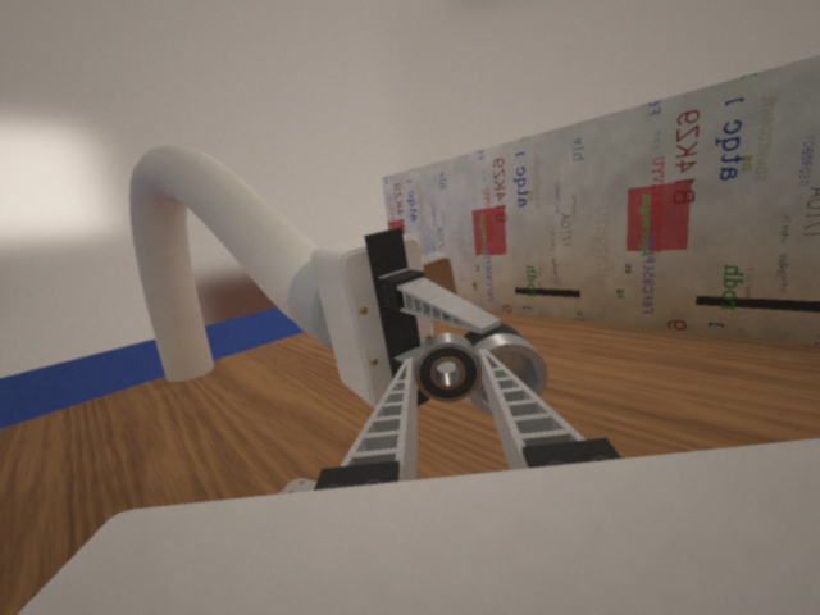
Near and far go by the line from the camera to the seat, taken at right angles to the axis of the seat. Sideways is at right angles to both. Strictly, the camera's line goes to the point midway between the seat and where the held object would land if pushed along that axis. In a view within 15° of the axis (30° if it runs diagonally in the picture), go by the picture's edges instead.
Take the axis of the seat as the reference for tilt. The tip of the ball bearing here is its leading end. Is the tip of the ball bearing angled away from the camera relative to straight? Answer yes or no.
yes

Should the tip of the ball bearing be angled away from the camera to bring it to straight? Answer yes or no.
no

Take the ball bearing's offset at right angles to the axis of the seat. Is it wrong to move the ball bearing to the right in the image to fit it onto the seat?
No

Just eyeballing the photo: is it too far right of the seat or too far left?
It's too far left.

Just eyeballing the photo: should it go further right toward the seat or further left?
It should go further right.

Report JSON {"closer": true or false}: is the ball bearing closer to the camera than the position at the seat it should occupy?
{"closer": true}

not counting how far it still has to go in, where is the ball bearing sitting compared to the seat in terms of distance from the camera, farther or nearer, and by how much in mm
nearer, 22.2 mm

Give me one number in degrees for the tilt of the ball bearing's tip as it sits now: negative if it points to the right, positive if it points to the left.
-6°
